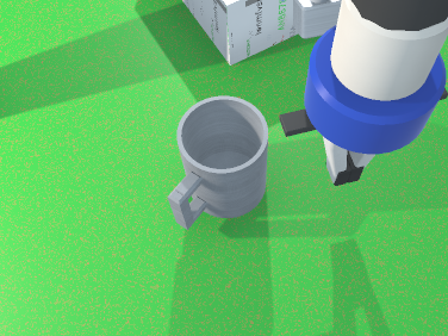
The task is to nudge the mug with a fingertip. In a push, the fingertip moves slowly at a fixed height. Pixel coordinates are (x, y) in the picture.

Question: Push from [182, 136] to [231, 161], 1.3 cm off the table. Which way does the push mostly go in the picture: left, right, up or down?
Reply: right

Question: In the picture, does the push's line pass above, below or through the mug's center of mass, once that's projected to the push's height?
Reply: Above it

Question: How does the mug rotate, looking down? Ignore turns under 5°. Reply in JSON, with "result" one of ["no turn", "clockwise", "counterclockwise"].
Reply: {"result": "clockwise"}
